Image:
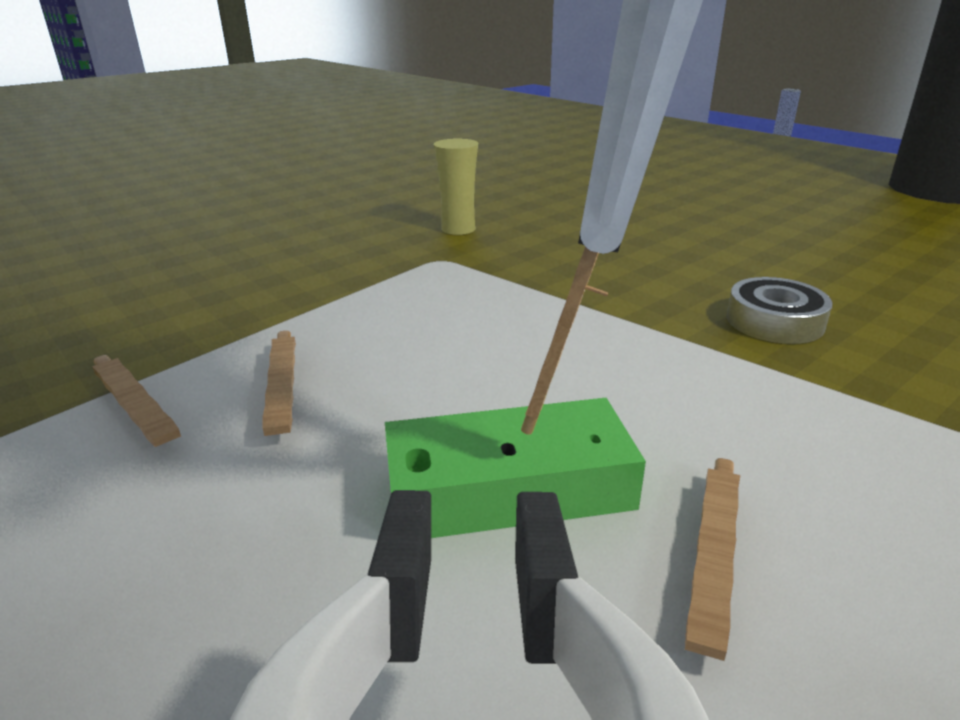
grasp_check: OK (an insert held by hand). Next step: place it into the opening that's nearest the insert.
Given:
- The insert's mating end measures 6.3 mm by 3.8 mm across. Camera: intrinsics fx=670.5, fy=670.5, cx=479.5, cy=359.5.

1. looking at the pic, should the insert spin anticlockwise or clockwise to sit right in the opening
anticlockwise

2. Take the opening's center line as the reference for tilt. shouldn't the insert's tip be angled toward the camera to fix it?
no

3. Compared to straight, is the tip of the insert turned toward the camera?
Yes

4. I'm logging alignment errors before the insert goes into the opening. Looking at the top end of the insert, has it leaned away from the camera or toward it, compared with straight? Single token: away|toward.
away

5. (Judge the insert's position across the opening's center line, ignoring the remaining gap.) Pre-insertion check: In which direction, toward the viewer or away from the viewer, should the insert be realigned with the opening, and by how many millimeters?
Away from the viewer, 4 mm

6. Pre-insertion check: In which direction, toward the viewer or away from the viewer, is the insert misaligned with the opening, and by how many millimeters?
Toward the viewer, 4 mm

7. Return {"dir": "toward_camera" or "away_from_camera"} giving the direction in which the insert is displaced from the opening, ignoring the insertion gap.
{"dir": "toward_camera"}

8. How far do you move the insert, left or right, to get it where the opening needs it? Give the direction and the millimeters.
6 mm left

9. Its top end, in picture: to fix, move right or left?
left

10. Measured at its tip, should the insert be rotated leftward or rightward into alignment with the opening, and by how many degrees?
Rightward, 16°
